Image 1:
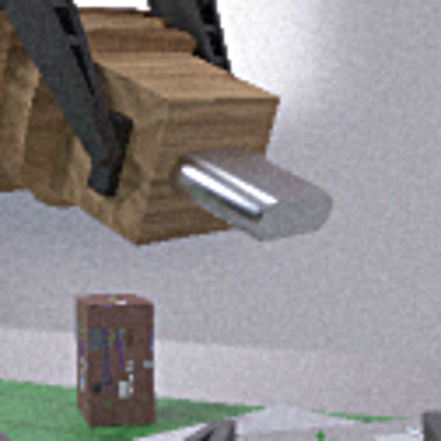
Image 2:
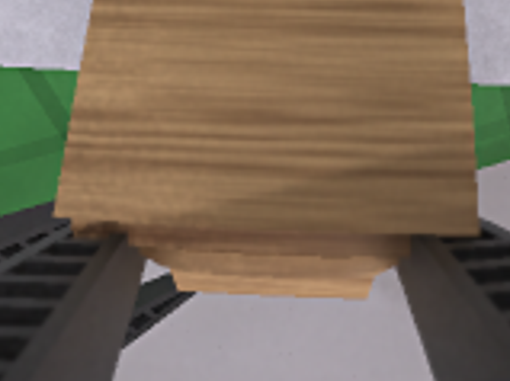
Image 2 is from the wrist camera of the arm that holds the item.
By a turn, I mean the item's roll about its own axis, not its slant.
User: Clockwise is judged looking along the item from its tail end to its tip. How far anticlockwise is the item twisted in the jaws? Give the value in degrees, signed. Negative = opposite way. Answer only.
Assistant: -5.0
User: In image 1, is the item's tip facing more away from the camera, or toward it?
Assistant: Toward
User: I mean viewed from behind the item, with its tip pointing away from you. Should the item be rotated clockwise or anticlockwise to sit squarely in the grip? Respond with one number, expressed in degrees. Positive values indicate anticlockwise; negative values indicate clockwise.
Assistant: 5.0
